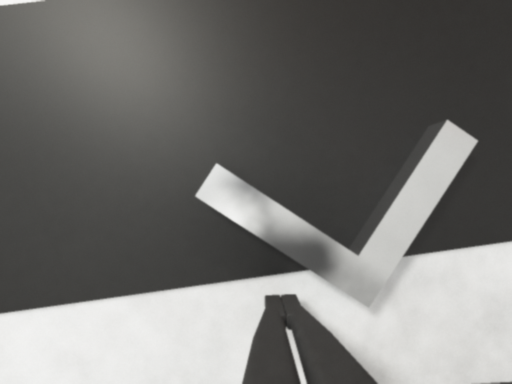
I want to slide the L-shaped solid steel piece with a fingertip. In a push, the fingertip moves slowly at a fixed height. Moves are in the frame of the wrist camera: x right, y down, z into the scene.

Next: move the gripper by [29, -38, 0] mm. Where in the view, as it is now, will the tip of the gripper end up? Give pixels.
[325, 242]

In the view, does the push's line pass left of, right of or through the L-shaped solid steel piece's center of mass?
Through it

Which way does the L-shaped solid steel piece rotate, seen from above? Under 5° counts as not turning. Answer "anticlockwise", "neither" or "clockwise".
neither
